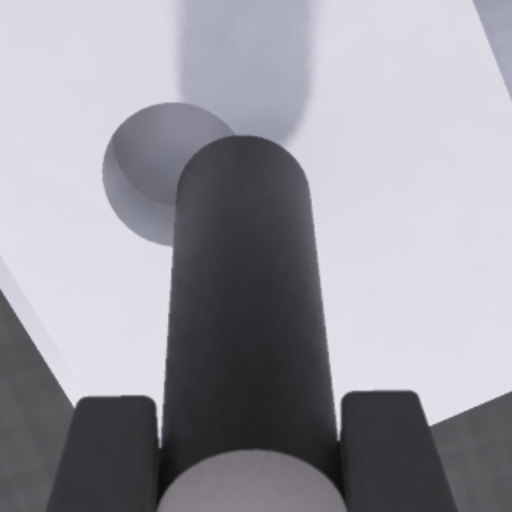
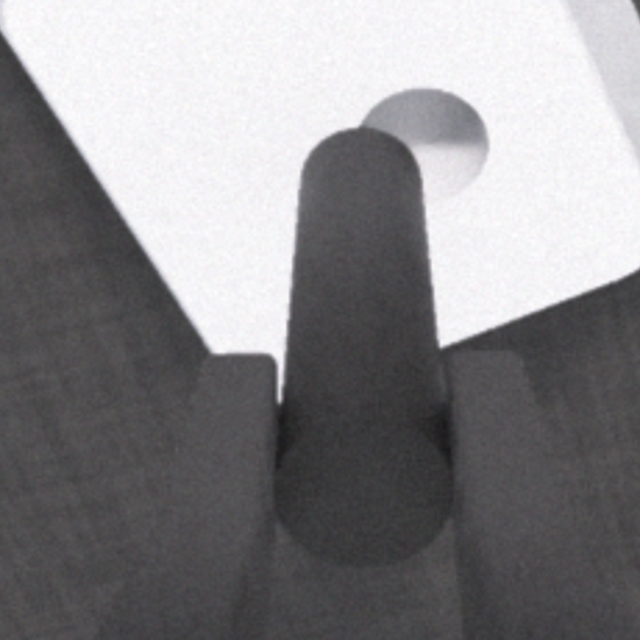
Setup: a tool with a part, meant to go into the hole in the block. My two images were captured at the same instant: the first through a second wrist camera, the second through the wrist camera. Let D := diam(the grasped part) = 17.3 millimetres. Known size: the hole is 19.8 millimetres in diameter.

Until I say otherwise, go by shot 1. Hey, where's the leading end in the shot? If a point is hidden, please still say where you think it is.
(243,199)
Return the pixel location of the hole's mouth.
(176,176)
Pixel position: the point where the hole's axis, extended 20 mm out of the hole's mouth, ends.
(168,225)
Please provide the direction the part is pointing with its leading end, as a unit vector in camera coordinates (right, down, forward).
[-0.06, -0.61, 0.79]
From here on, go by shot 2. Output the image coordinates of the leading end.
(360,183)
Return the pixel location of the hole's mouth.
(421,147)
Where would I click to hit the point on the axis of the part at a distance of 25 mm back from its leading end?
(361,269)
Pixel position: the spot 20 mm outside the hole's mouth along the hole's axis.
(430,222)
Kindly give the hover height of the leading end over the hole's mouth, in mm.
10.0 mm
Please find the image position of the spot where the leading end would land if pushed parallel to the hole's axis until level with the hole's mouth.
(359,147)
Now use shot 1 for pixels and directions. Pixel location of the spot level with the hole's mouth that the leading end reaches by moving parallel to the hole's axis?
(243,176)
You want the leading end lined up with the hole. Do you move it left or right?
left
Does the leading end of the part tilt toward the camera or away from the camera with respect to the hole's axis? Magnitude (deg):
toward, 7°
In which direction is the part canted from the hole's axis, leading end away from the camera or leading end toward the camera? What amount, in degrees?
toward, 7°
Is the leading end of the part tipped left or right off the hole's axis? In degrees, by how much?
left, 1°
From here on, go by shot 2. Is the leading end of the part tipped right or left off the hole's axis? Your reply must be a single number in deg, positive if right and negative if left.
0
